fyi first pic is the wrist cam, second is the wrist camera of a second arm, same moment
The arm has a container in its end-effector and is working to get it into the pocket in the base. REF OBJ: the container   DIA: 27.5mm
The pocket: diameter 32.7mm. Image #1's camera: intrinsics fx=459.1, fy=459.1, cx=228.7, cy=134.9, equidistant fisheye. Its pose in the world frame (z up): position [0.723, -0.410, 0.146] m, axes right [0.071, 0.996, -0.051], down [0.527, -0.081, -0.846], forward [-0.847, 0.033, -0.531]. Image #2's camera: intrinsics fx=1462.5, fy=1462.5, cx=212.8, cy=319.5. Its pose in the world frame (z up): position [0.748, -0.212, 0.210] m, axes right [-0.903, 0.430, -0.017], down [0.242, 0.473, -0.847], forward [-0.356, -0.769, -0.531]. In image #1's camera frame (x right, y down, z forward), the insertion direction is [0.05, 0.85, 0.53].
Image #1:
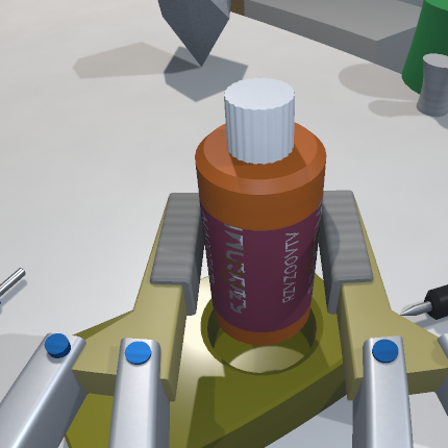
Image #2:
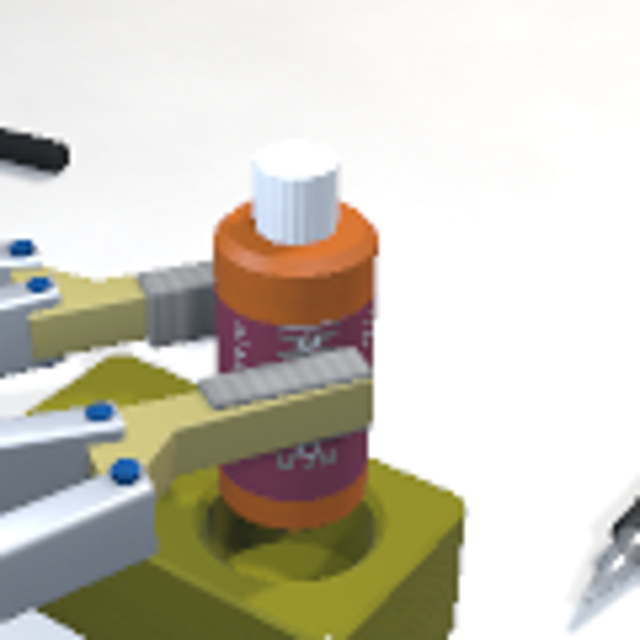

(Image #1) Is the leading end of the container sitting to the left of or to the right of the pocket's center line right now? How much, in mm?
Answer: 0 mm
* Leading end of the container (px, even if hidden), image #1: [261, 308]
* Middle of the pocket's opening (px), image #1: [262, 322]
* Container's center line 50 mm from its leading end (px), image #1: [260, 169]
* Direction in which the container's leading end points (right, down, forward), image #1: [0.05, 0.85, 0.53]
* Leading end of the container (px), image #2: [292, 489]
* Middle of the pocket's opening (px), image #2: [290, 516]
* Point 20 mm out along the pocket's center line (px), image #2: [291, 431]
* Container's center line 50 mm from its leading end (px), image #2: [295, 258]
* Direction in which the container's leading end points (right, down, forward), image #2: [0.02, 0.85, 0.53]
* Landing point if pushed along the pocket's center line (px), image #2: [291, 516]
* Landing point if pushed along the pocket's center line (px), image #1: [261, 321]
